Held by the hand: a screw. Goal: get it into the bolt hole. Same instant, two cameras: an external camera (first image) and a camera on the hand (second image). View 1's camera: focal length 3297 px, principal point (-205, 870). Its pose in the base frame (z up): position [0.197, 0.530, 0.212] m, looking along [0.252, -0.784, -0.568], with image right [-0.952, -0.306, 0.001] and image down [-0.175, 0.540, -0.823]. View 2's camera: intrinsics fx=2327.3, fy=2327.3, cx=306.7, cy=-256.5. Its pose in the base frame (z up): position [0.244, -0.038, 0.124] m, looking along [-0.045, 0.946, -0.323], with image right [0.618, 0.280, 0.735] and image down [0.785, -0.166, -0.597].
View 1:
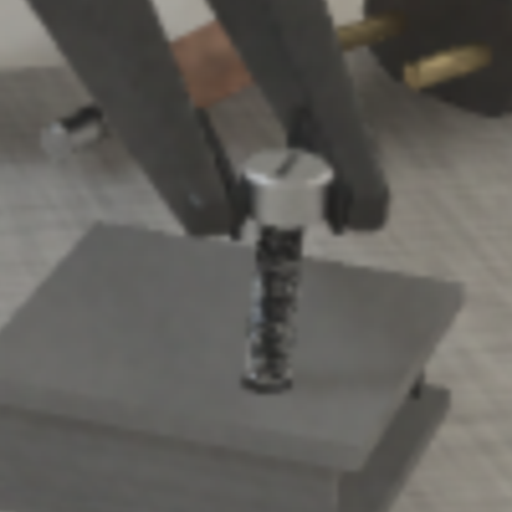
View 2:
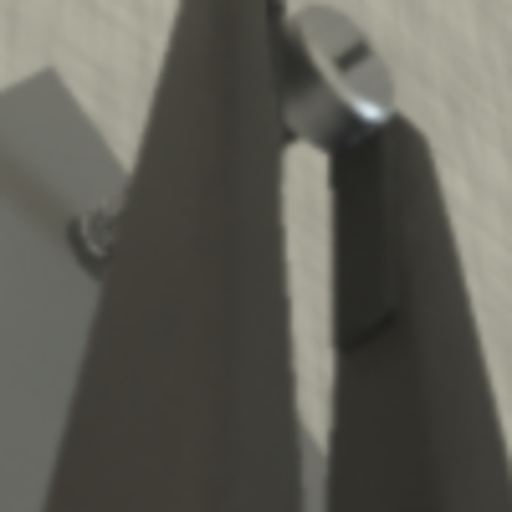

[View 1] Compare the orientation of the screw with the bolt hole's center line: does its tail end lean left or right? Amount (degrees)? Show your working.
Leading end at (267, 374)
20 mm back along its center line: (281, 230)
If it were straight, that would be at (280, 230)
The difference has a component of 0.9 px right
At about 7.94 px/mm, that's 0.9 / 7.94 = 0.1 mm
Its tail end leans asin(0.1 / 20) = 0° that way
So: 0°
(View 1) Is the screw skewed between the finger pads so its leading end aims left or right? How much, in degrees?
0°
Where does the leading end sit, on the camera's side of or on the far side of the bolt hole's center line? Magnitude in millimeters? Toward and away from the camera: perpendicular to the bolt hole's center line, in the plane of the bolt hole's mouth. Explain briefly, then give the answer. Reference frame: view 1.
View 1: leading end at (267, 374), bolt hole at (266, 382)
View 2: leading end at (105, 243), bolt hole at (95, 251)
Let g be the gap along the axis, d the offset away from view 1's camera, and s the offset to the right in view 1
s ≈ 0.1 mm
In view 1 it looks 1.2 mm out along the axis: 0.9 g + 0.44 d = 1.2
In view 2 it looks 1.1 mm out along the axis: 0.86 g - 0.49 d - 0.12 s = 1.1
Solving: g = 1.3 mm, d = 0.0 mm
So: 0.0 mm
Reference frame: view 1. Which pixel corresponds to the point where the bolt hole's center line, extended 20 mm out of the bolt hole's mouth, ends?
(278, 240)
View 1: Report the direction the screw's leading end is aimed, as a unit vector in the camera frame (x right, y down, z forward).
[-0.01, 0.82, 0.57]
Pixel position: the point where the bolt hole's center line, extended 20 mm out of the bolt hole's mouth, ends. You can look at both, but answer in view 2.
(265, 124)
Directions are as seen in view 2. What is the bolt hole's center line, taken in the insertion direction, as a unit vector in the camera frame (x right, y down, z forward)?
[-0.73, 0.60, 0.32]
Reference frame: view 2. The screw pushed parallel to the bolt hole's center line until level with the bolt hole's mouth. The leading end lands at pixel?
(95, 251)
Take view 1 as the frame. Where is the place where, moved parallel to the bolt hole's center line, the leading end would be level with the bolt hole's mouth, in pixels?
(266, 382)
